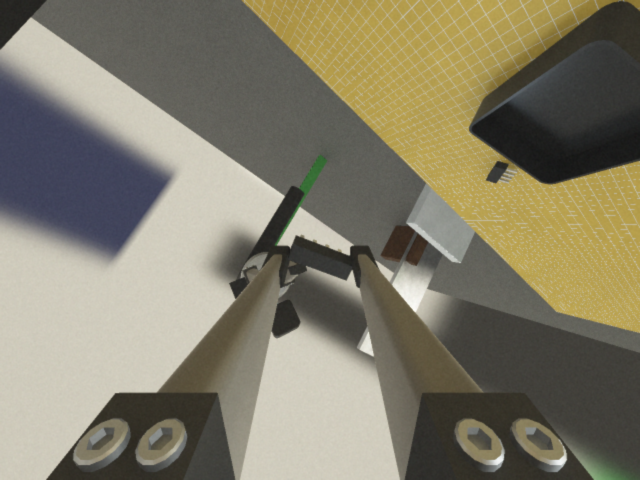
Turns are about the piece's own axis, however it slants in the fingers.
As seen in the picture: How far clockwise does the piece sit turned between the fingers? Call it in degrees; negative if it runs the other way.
23
